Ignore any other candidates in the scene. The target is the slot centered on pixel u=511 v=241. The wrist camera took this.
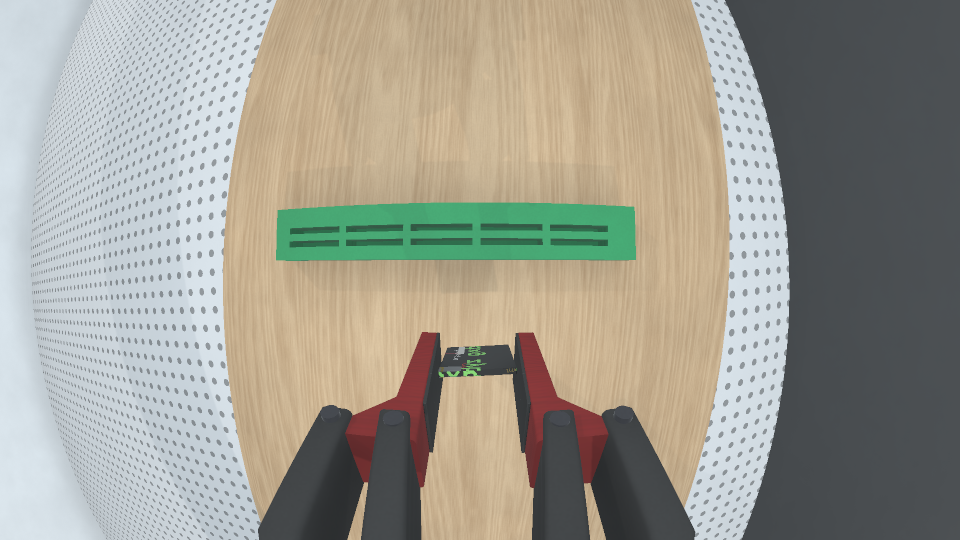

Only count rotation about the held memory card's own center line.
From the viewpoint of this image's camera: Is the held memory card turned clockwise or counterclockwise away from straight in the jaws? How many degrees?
2.9° counterclockwise
